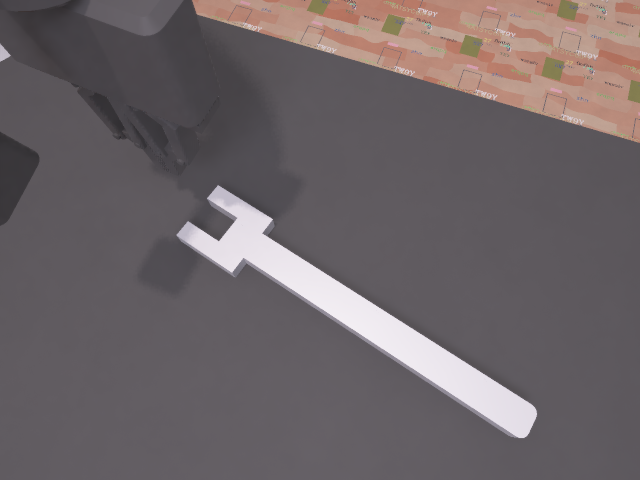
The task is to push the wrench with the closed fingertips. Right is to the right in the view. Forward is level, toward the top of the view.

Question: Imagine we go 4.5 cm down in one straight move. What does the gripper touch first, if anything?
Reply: Nothing
